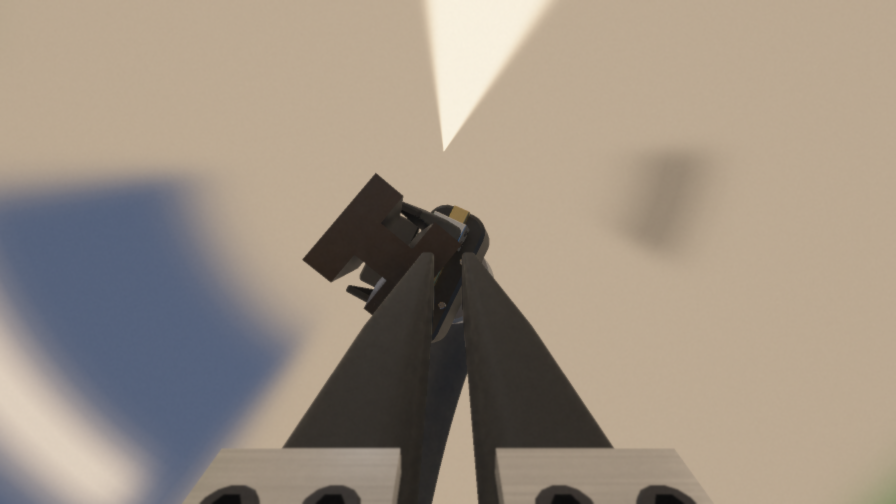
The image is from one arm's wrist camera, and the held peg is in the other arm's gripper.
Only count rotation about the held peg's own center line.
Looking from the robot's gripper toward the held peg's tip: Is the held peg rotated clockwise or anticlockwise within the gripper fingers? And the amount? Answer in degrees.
13° anticlockwise

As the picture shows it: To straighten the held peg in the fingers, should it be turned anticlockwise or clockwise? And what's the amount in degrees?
13° anticlockwise

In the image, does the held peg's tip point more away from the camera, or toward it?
toward

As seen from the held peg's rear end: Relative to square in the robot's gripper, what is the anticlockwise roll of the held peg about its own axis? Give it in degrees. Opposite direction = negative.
13
